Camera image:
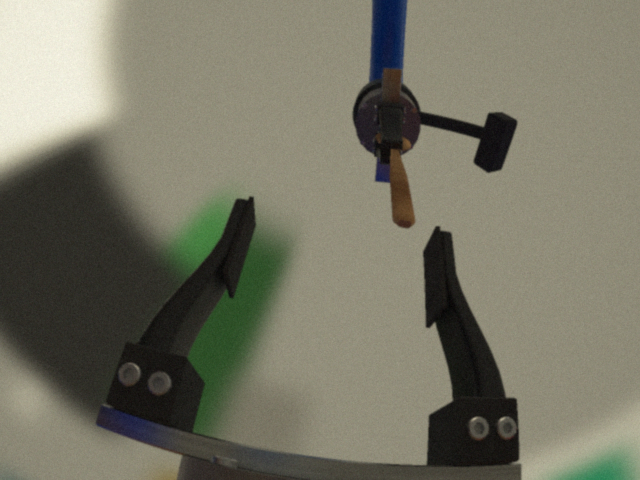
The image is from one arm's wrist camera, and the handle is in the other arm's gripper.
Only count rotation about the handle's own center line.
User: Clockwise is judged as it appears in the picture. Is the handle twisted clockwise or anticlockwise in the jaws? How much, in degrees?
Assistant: 8° clockwise

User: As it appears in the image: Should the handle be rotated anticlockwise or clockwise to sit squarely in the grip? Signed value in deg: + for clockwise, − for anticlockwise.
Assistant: -8
